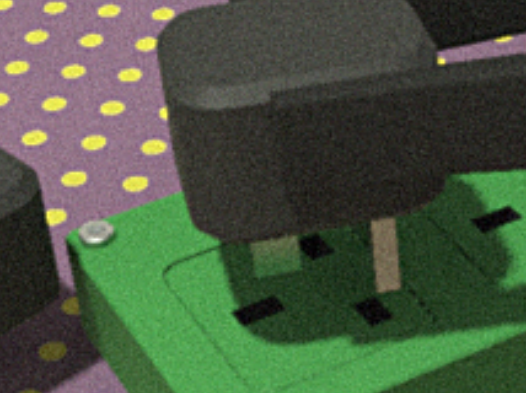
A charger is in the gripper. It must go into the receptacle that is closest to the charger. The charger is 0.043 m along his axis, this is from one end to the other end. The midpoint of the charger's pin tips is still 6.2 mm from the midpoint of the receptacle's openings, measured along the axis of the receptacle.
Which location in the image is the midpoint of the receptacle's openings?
(296, 296)
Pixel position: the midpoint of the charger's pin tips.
(318, 262)
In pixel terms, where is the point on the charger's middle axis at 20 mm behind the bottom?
(307, 161)
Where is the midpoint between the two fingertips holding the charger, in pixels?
(255, 89)
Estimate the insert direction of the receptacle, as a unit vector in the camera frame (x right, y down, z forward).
[0.04, 0.73, 0.68]
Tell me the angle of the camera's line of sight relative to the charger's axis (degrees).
59
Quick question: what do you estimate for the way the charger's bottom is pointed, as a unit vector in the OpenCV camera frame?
[0.08, 0.81, 0.59]
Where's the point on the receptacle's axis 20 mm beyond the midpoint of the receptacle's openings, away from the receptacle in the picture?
(287, 204)
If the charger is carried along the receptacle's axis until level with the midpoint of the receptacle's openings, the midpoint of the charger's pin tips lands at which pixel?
(321, 290)
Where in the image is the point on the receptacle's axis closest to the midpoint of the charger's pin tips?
(293, 268)
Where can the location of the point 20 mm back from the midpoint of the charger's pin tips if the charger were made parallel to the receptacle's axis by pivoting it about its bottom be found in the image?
(310, 168)
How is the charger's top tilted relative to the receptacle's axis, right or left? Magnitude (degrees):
2° left
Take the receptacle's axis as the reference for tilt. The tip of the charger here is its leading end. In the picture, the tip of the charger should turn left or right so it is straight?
left
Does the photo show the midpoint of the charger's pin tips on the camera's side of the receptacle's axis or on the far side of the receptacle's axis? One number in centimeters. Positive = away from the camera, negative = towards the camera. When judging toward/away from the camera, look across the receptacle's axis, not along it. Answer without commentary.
0.11
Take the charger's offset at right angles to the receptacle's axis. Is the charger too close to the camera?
No.
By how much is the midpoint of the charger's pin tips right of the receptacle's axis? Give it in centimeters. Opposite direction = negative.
0.45
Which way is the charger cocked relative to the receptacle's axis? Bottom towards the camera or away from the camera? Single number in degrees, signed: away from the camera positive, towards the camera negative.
-7
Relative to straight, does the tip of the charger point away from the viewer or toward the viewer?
toward
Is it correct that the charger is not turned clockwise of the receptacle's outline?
No
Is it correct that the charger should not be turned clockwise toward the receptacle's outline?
Yes
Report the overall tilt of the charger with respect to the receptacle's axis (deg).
7
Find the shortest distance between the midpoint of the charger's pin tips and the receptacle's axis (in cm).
0.46
